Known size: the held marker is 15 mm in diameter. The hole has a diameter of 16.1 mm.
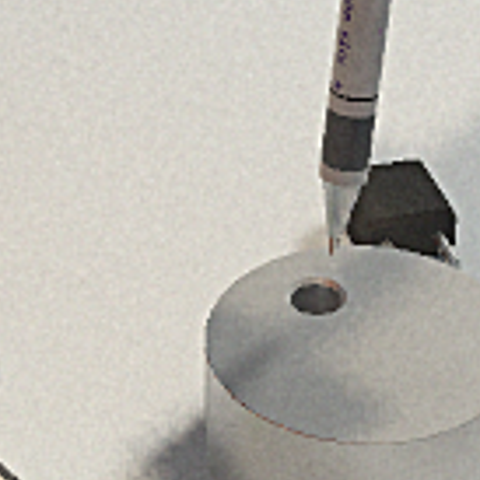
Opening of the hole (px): (316, 295)
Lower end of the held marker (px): (332, 254)
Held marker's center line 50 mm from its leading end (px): (352, 104)
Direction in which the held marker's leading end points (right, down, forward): [-0.10, 0.96, 0.27]
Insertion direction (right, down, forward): [0.02, 0.92, 0.38]
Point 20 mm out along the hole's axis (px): (316, 241)
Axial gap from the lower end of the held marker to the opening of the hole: 1.64 cm
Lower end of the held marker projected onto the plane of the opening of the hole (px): (331, 298)
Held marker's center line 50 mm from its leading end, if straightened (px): (333, 113)
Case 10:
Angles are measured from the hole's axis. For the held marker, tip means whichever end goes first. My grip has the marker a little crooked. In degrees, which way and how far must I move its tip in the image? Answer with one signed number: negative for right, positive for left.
-6°
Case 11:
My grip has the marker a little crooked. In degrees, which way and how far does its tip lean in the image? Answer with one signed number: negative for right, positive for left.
6°
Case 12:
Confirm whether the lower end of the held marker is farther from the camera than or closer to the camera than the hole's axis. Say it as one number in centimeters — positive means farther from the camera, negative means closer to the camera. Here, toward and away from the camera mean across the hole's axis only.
-0.12
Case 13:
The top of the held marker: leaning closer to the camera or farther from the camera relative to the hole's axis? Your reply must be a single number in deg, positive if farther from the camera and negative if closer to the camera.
7
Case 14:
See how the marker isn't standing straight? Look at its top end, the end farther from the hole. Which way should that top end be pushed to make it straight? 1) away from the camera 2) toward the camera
2
